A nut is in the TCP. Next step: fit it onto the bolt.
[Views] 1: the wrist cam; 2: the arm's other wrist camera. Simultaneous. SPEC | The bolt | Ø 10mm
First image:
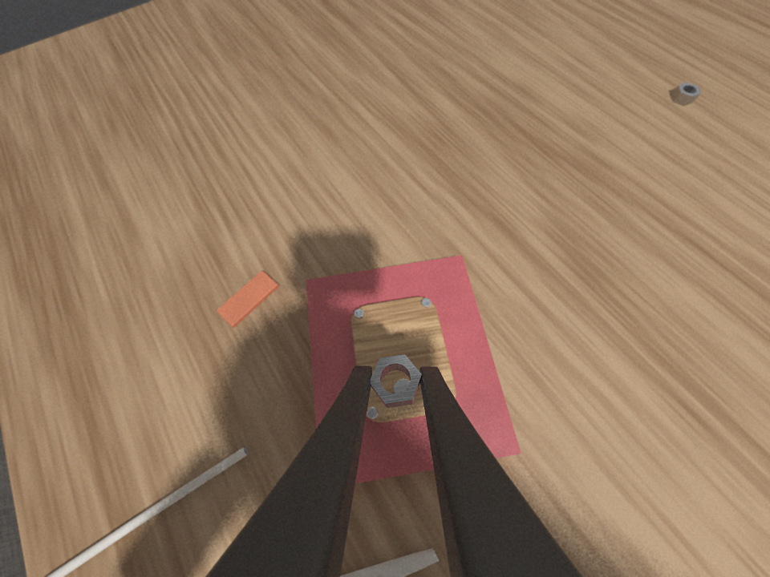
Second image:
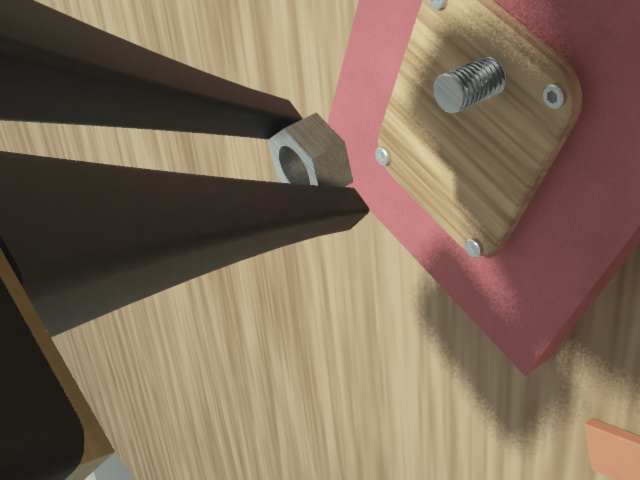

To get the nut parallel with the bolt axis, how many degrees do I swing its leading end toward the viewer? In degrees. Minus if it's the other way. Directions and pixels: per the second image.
-5

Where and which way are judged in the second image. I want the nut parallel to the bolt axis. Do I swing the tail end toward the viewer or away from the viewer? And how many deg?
toward, 5°

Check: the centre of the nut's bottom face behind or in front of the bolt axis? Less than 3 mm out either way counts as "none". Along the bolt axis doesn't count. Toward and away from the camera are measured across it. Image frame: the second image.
in front

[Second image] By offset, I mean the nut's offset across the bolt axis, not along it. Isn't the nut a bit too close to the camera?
Yes
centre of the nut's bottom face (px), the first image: (396, 384)
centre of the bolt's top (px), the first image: (403, 388)
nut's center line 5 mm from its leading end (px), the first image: (395, 380)
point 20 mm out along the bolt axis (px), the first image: (404, 382)
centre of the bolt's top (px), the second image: (447, 94)
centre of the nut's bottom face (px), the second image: (326, 152)
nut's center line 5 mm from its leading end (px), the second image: (307, 162)
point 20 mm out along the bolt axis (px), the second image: (385, 119)
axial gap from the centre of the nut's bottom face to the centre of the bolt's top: 0.0409 m
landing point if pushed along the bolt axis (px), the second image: (462, 95)
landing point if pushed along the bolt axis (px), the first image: (396, 395)
